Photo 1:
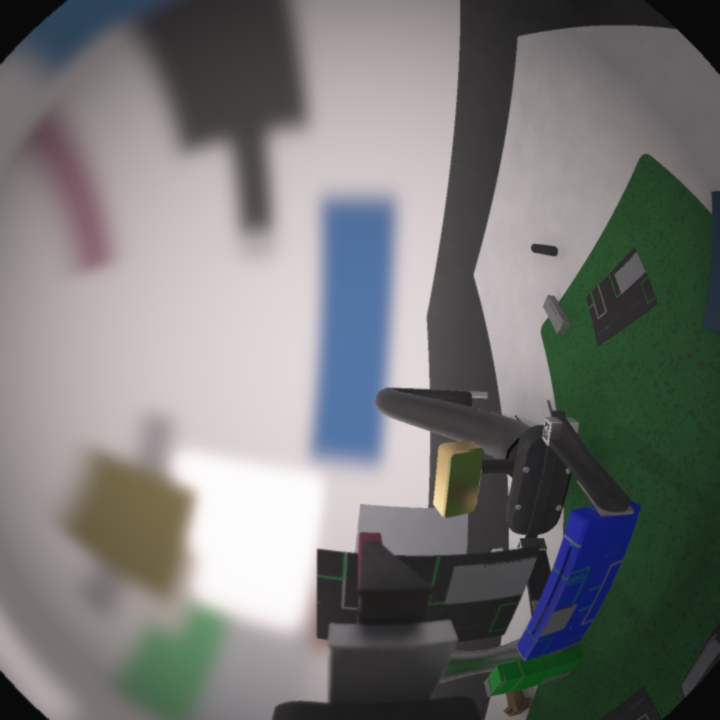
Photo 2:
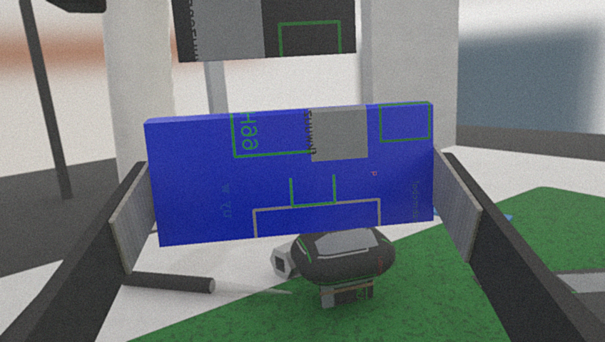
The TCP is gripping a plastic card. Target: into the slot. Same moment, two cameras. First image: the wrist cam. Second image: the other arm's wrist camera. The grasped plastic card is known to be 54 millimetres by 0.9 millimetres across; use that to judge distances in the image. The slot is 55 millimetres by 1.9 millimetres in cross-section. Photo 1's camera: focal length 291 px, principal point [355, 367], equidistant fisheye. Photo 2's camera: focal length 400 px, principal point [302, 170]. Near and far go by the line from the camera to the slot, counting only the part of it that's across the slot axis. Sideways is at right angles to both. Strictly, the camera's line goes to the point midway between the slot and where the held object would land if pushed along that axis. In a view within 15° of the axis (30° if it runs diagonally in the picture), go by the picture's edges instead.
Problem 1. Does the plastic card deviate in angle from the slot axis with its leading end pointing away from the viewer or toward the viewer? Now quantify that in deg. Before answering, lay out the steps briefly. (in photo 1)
If it were straight, the plastic card would be seen about 60° from end-on
It's seen about 61° from end-on
Its rear end leans 61 - 60 = 1° away from the viewer, so its leading end points toward the viewer
So: toward, 1°

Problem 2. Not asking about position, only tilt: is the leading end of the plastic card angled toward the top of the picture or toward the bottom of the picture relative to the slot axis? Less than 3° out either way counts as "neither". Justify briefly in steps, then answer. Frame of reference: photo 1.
Leading end at [522, 595]
50 mm back along its center line: [408, 606]
If it were straight, that would be at [408, 610]
The difference has a component of 3.5 px toward the top of the picture
At about 2.29 px/mm, that's 3.5 / 2.29 = 1.5 mm
Its rear end leans asin(1.5 / 50) = 2° that way, so its leading end points toward the bottom of the picture
So: neither

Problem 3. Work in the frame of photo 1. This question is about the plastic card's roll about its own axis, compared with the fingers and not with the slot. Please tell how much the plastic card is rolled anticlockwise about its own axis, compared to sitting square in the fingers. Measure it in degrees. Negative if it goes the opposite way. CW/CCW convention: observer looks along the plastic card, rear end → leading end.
0
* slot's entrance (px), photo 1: [550, 595]
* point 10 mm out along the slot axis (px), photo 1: [532, 601]
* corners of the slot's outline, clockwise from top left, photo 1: [568, 546], [571, 548], [532, 635], [531, 632]
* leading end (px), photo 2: [269, 58]
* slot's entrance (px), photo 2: [283, 109]
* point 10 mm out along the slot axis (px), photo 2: [281, 77]
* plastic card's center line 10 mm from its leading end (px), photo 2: [266, 23]
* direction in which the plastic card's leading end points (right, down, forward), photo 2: [0.06, 0.97, 0.22]
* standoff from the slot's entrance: 15.8 mm
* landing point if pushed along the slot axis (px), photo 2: [273, 110]
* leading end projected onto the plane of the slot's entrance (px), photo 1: [551, 588]

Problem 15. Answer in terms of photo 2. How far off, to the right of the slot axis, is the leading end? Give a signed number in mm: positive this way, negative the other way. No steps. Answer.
-3.2

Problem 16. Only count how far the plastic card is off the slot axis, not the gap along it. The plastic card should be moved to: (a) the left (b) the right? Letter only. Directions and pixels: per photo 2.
b
